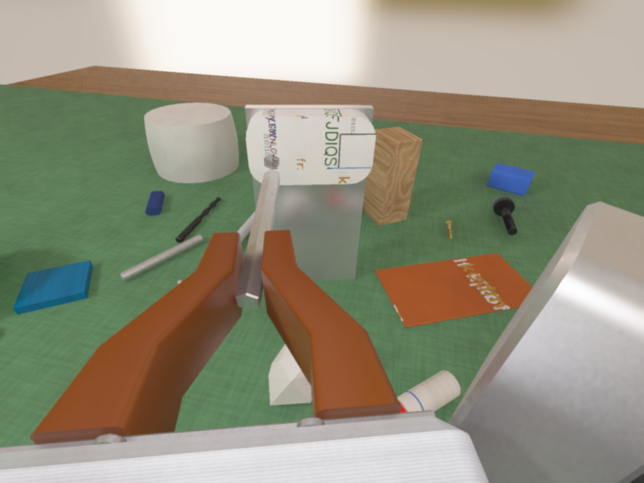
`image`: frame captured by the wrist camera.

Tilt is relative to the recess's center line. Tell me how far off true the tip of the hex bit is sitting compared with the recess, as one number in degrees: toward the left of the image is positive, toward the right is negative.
-3°
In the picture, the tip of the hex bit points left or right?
right
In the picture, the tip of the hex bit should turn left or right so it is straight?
left
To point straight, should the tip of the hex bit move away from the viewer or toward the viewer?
away
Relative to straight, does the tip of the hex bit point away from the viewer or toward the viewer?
toward
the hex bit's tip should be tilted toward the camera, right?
no
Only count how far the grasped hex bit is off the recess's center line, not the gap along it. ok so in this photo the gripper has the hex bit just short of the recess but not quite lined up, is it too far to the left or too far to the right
too far to the right
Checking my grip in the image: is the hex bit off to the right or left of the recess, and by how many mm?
Right, 0.8 mm
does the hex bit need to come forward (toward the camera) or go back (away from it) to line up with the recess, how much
forward, 2.4 mm
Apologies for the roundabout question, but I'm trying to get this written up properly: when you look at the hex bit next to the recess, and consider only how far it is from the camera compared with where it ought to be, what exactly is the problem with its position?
It's too far from the camera
